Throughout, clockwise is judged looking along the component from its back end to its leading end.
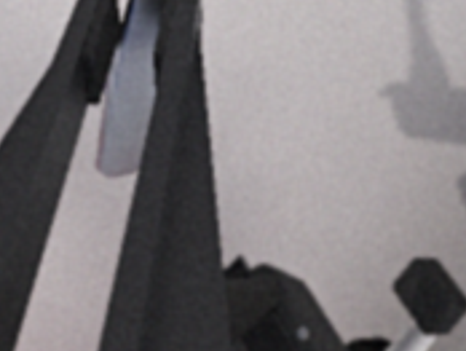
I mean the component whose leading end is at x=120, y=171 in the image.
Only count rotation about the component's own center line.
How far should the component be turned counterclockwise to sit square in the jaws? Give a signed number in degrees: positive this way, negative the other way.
-23
